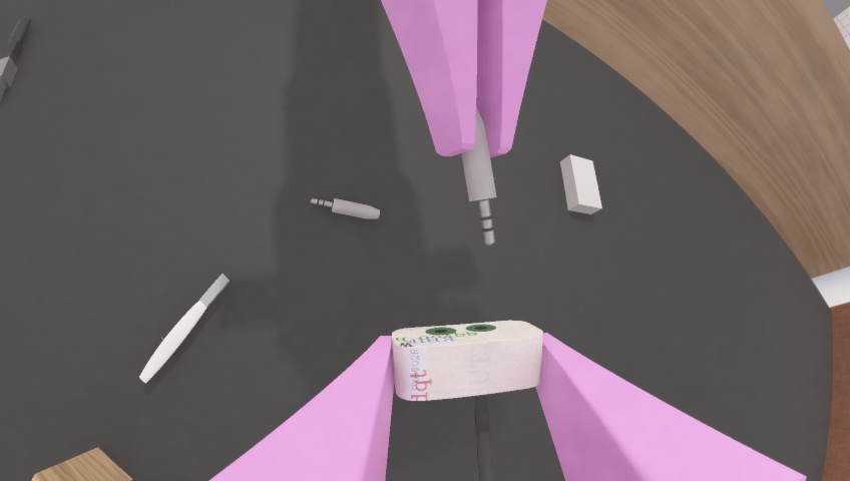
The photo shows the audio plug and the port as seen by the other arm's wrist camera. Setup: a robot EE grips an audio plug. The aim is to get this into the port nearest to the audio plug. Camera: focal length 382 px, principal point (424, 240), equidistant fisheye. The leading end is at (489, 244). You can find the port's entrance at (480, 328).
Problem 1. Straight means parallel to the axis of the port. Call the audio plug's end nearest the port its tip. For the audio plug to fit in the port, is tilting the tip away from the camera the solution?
No
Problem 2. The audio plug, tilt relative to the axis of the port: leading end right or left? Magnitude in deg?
right, 7°
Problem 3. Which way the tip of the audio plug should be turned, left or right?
It should be turned to the left.
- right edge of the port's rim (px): (487, 327)
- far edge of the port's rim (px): (481, 326)
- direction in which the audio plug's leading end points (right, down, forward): [0.17, 0.98, 0.10]
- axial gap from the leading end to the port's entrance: 0.0266 m
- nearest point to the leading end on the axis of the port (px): (479, 244)
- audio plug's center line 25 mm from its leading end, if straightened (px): (486, 163)
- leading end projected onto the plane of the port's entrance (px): (491, 329)
